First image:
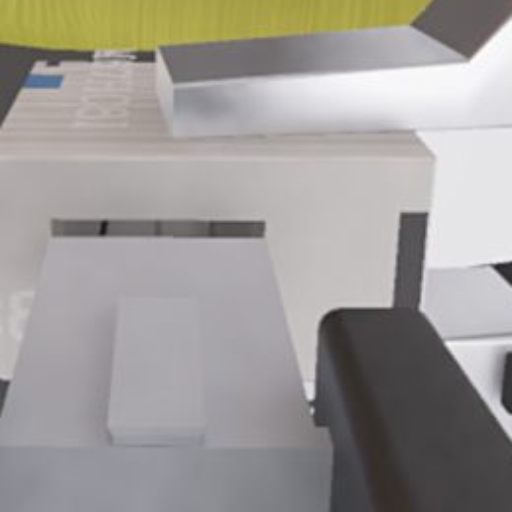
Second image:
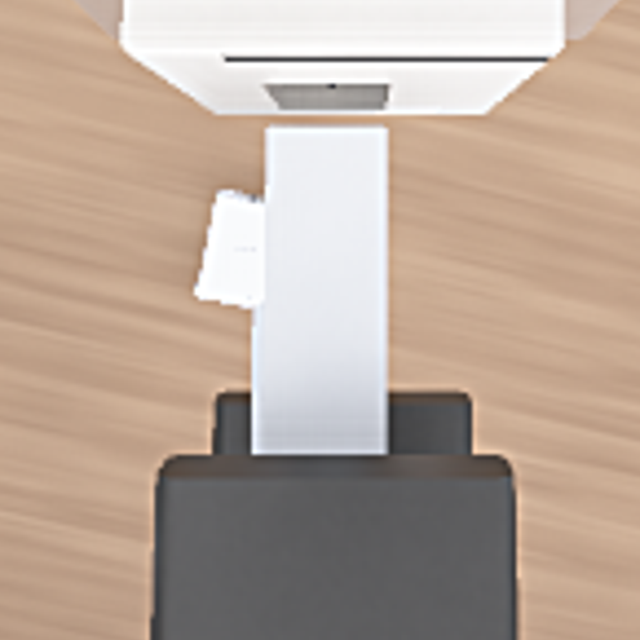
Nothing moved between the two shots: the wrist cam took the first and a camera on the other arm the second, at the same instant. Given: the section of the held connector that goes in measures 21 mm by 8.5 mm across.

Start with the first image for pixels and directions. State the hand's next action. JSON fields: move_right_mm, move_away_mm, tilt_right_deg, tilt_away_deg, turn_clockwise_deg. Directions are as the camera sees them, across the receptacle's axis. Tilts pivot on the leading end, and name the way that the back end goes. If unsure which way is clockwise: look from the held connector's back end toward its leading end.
{"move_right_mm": 0.0, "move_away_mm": 0.0, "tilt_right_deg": 0, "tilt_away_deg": 0, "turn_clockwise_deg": 0}
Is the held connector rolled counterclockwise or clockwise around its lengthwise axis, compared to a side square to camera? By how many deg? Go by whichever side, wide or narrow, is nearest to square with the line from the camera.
0°
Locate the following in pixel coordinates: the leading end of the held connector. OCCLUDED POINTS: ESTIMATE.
(157, 275)
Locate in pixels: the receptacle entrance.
(157, 261)
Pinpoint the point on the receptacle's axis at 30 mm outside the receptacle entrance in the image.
(156, 483)
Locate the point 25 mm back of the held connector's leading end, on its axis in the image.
(156, 459)
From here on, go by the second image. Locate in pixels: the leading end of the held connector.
(329, 134)
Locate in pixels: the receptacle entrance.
(330, 98)
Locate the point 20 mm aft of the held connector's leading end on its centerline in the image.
(329, 392)
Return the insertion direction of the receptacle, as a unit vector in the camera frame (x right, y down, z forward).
[0.00, -0.99, 0.14]
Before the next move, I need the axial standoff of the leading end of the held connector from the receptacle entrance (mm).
2.8 mm
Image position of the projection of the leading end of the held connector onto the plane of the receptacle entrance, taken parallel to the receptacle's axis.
(330, 98)
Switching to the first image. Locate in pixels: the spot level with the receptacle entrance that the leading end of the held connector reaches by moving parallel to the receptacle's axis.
(157, 261)
